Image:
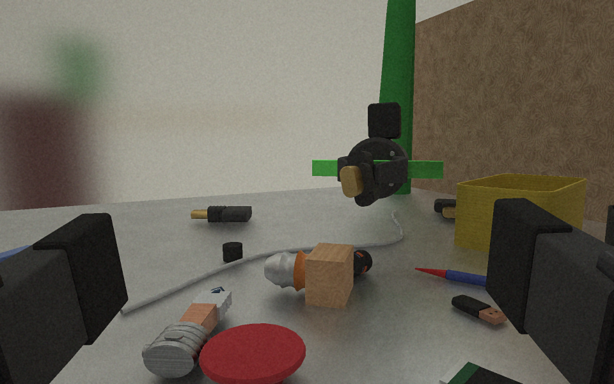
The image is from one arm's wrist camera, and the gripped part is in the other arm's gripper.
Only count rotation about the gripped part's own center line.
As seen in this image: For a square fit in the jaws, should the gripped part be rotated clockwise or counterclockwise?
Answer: Clockwise
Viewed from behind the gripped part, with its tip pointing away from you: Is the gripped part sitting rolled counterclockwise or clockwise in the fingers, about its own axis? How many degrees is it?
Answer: 12 deg clockwise
